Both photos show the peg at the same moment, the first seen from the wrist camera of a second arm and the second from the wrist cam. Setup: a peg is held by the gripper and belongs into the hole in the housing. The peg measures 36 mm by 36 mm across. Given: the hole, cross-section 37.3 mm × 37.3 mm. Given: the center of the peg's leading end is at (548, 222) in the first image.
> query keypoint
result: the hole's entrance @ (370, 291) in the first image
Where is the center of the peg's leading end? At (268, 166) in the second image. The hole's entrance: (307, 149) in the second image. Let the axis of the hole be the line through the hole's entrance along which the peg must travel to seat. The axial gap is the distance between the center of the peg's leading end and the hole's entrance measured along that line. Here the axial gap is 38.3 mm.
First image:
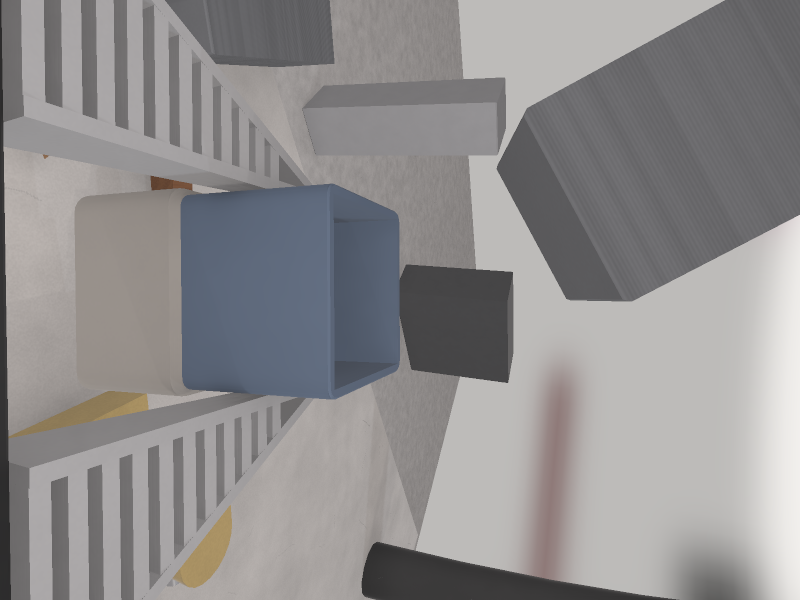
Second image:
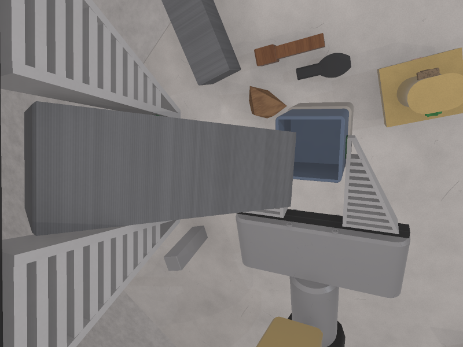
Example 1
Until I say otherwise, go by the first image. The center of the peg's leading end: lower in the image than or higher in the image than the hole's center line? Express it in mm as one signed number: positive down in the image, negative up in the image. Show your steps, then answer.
Tip at (548, 222), hole at (370, 291)
Gap along the axis ≈ 38.3 mm
Pushed straight in, it lands at (369, 230)
Its miss has a component of 60.9 px up in the image
Scale that way ≈ 4.48 px/mm
Offset = 60.9 / 4.48 = 13.6 mm
So: -13.6

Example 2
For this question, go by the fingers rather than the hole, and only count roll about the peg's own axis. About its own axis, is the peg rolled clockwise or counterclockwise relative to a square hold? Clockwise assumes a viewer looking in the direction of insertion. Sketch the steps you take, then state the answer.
Across its tip, its midline runs from (507, 147) to (589, 299)
Square in the fingers, that would run from (509, 145) to (587, 298)
So it's rolled about 5° clockwise
So: Clockwise

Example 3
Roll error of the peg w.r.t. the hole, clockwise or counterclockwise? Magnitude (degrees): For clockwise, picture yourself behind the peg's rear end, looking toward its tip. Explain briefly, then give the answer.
Across its tip, its midline runs from (507, 147) to (589, 299)
Matched to the hole, that would run from (507, 148) to (591, 299)
So it's rolled about 3° counterclockwise
So: 3° counterclockwise

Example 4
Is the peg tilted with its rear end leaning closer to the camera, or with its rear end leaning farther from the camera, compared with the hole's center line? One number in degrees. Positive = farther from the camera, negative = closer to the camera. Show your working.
If it were straight, the peg would be seen about 88° from end-on
It's seen about 105° from end-on
Its rear end leans 105 - 88 = 17° farther from the camera, so its tip points closer to the camera
So: 17

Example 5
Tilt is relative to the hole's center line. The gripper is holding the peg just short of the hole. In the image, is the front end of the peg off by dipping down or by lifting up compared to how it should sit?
down
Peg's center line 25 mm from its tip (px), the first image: (662, 162)
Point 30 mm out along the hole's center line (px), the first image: (506, 291)
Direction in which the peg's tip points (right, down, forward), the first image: [-0.88, 0.47, 0.05]
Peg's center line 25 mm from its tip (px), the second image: (231, 166)
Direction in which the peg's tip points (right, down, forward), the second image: [0.79, -0.01, 0.61]
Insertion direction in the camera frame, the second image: [0.41, -0.32, 0.86]
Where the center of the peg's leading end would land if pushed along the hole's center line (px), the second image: (286, 149)

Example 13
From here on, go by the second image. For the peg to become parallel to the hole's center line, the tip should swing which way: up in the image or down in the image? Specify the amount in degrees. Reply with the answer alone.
12° up

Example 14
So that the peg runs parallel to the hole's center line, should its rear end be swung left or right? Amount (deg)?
29° right
